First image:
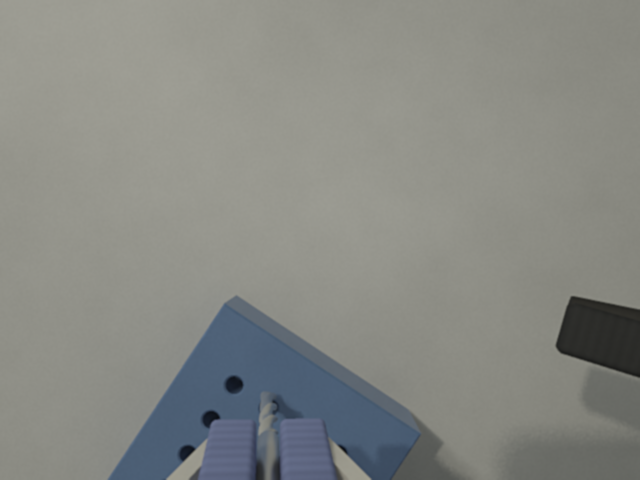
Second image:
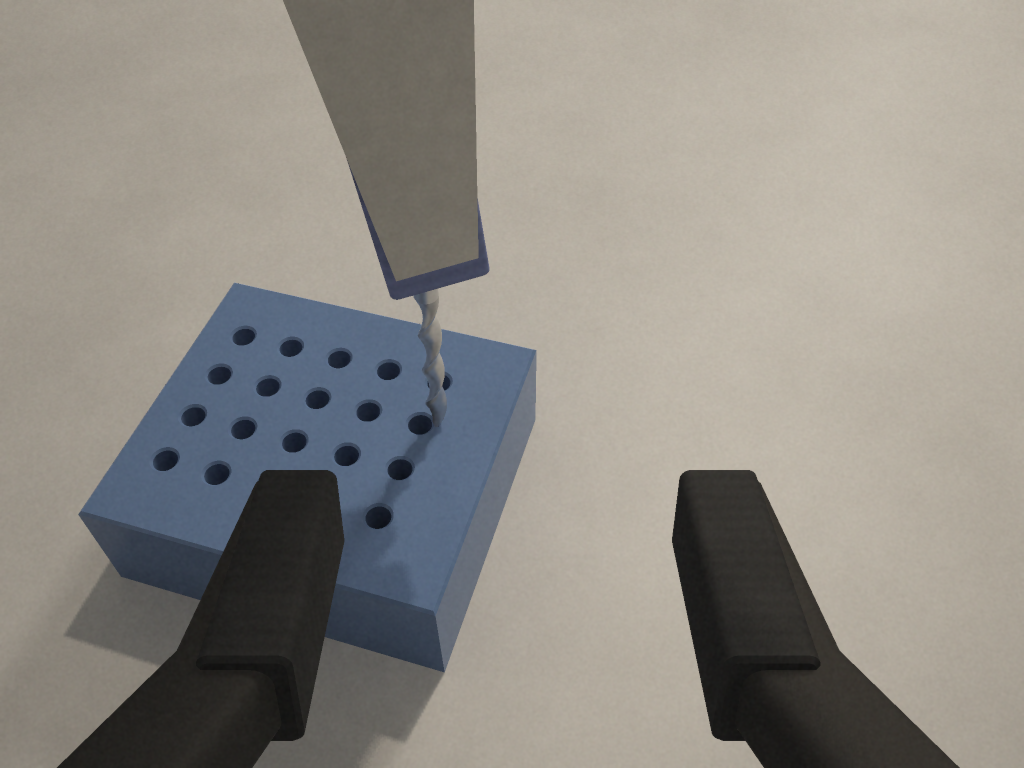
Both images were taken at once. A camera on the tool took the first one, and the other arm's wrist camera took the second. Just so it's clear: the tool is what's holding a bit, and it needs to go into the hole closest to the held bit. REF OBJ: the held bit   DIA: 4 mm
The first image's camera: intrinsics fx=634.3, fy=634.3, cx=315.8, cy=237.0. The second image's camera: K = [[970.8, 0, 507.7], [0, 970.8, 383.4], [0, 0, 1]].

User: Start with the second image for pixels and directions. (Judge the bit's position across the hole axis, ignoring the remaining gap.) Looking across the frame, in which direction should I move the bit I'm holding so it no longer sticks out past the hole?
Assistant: To the left.
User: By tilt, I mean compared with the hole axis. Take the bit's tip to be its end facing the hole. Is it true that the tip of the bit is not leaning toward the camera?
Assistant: Yes
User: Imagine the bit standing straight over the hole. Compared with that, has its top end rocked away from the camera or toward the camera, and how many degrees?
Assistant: Toward the camera, 4 degrees.
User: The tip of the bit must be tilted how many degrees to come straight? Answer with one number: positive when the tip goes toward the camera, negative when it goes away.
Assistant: +4°
